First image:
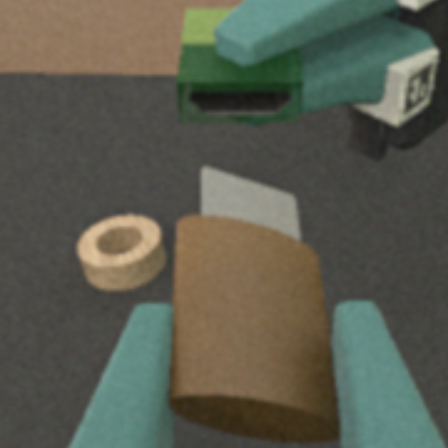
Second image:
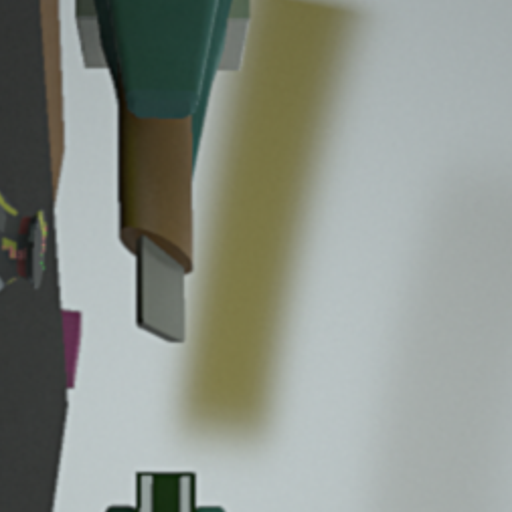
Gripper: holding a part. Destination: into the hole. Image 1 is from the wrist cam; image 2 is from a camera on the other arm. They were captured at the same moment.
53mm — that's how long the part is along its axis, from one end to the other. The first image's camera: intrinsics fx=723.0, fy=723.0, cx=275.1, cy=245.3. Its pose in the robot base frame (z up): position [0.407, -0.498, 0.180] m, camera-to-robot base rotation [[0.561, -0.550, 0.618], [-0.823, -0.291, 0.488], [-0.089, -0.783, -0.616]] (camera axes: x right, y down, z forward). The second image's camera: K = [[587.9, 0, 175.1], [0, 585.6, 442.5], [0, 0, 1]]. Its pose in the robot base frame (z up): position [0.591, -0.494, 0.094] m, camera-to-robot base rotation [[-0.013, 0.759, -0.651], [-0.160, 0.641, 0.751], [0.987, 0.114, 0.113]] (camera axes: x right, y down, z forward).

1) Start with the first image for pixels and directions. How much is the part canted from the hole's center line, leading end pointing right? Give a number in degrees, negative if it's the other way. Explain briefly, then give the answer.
Leading end at (247, 186)
50 mm back along its center line: (258, 402)
If it were straight, that would be at (246, 398)
The difference has a component of 11.5 px right
At about 6.73 px/mm, that's 11.5 / 6.73 = 1.7 mm
Its rear end leans asin(1.7 / 50) = 2° that way, so its leading end points left
So: -2
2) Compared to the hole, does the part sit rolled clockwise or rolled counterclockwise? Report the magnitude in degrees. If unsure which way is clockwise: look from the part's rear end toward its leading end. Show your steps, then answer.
Across its leading end, its midline runs from (203, 171) to (288, 199)
Matched to the hole, that would run from (200, 187) to (293, 184)
So it's rolled about 25° clockwise
So: 25° clockwise
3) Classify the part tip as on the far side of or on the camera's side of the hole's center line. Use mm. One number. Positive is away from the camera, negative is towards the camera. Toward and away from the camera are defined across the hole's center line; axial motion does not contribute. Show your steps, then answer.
The first image: leading end at (247, 186), hole at (240, 102)
The second image: leading end at (159, 334), hole at (165, 474)
Let g be the gap along the axis, d the offset away from the first image's camera, and s the offset to the right in the first image
s ≈ 1.5 mm
In the first image it looks 16.2 mm out along the axis: 0.54 g + 0.84 d - 0.01 s = 16.2
In the second image it looks 27.9 mm out along the axis: 1.0 g + 0.03 s = 27.9
Solving: g = 27.9 mm, d = 1.4 mm
So: +1.4
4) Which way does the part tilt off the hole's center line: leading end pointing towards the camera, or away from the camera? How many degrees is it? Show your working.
If it were straight, the part would be seen about 39° from end-on
It's seen about 40° from end-on
Its rear end leans 40 - 39 = 1° away from the camera, so its leading end points towards the camera
So: 1° towards
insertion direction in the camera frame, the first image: [-0.03, -0.69, 0.72]
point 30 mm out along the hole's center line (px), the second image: (167, 325)
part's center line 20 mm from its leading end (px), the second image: (158, 235)
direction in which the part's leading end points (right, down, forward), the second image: [0.01, 1.00, -0.05]
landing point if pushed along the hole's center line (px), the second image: (158, 474)
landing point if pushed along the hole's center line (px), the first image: (247, 108)
